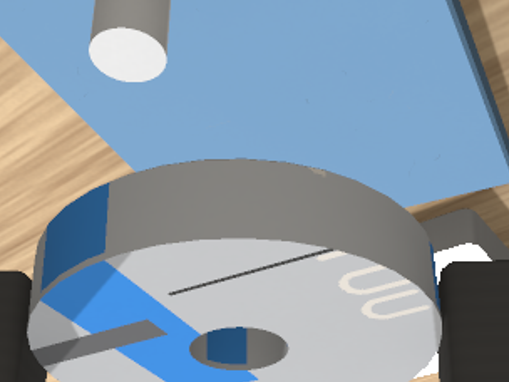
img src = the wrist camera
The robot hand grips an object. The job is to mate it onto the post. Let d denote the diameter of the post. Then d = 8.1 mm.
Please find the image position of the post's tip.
(128, 56)
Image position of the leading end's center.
(238, 279)
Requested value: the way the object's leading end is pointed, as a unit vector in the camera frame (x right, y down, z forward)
[-0.04, -0.90, 0.42]
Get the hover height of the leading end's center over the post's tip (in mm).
24.2
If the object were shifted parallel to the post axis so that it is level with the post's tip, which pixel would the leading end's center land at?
(244, 88)
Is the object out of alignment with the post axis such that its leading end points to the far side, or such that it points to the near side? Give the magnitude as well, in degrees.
1° to the far side
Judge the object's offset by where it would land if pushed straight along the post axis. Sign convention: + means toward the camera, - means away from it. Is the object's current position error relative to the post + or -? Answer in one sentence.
The error is -.
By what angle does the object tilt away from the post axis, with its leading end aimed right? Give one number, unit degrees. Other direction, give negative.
-2
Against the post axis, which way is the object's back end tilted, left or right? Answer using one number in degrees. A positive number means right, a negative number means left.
2
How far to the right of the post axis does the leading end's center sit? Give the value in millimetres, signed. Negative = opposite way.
12.6
